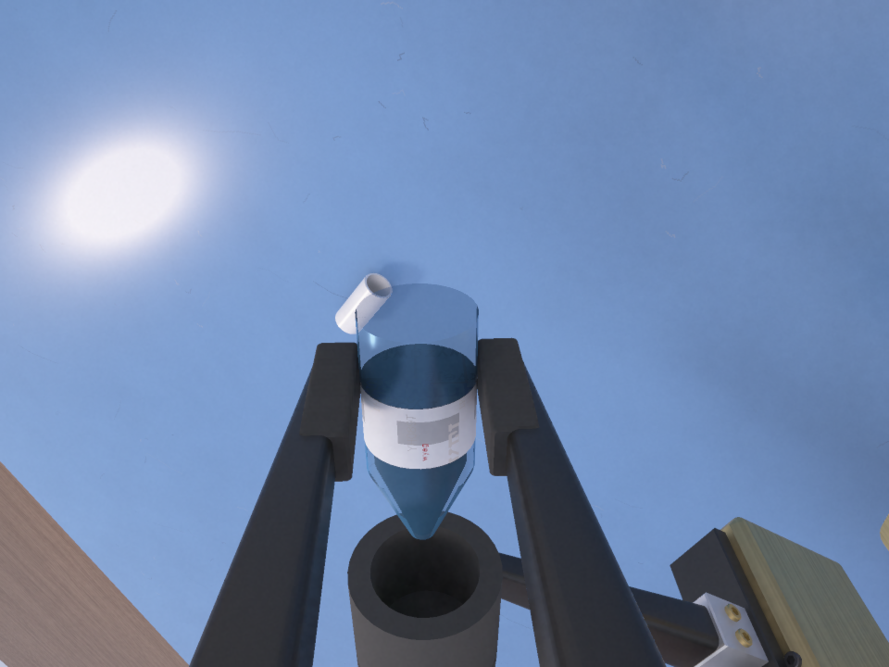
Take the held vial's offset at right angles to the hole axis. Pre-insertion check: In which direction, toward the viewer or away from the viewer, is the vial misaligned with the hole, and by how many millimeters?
Away from the viewer, 3.7 mm

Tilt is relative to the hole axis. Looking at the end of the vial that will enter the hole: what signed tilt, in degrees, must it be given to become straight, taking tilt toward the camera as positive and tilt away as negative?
-4°
